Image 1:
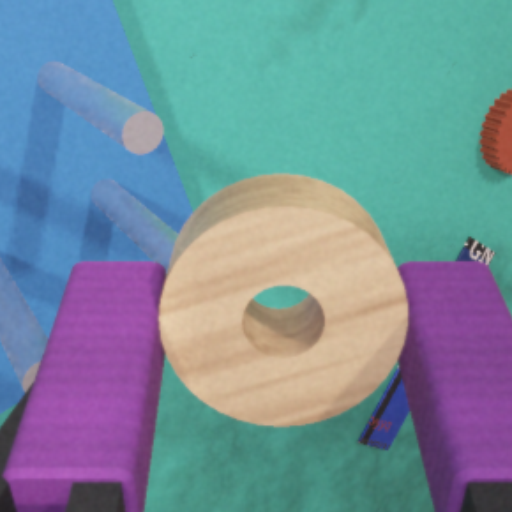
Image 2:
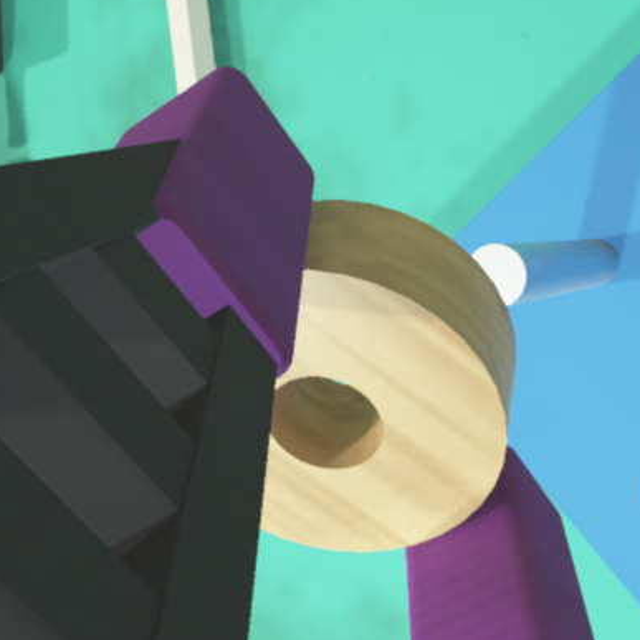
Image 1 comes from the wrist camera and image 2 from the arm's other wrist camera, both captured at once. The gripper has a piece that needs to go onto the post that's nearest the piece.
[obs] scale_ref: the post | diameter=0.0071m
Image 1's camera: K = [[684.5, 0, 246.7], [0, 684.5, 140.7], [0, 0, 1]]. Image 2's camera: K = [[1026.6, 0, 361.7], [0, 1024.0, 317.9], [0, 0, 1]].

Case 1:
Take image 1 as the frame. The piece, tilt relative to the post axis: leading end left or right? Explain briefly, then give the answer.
Leading end at (279, 276)
10 mm back along its center line: (284, 328)
If it were straight, that would be at (339, 321)
The difference has a component of 48.8 px left
At about 9.26 px/mm, that's 48.8 / 9.26 = 5.3 mm
Its back end leans asin(5.3 / 10) = 32° that way, so its leading end points right
So: right

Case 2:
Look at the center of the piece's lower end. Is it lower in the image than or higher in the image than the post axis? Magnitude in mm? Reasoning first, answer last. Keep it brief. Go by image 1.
Leading end at (279, 276), post at (143, 133)
Gap along the axis ≈ 45.0 mm
Pushed straight on, it lands at (118, 156)
Its miss has a component of 19.2 px down in the image
Scale that way ≈ 5.97 px/mm
Offset = 19.2 / 5.97 = 3.2 mm
So: 3.2 mm lower
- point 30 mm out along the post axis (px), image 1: (240, 193)
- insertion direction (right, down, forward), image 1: [-0.53, -0.26, 0.81]
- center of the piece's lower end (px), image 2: (352, 342)
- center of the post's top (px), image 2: (494, 276)
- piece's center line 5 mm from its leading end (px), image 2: (337, 386)
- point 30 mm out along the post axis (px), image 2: (381, 291)
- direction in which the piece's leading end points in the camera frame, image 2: [0.19, -0.56, 0.80]
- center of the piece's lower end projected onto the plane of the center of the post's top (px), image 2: (535, 300)

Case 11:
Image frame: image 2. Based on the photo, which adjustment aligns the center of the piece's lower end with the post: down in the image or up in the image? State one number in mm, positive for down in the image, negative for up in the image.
-3.5

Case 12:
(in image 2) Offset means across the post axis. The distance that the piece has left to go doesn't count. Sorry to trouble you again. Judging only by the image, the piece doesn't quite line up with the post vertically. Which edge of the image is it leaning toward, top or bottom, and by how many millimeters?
Bottom, 3.5 mm
